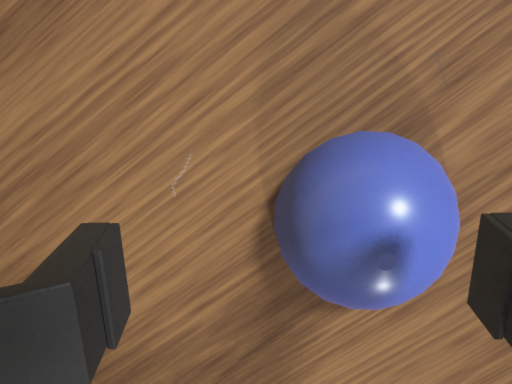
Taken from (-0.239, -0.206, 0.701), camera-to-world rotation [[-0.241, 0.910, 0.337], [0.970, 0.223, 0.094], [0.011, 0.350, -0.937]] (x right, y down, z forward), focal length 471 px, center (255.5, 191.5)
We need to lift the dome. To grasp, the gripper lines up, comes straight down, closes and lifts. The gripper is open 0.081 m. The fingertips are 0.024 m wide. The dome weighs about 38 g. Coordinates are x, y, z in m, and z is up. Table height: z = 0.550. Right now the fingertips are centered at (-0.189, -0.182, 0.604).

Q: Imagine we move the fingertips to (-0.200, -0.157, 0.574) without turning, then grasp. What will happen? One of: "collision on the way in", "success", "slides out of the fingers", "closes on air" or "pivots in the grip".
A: slides out of the fingers

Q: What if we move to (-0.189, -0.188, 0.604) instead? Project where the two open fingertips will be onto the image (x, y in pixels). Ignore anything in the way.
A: (99, 262) and (448, 254)

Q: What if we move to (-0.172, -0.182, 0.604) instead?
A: (115, 327) and (445, 318)
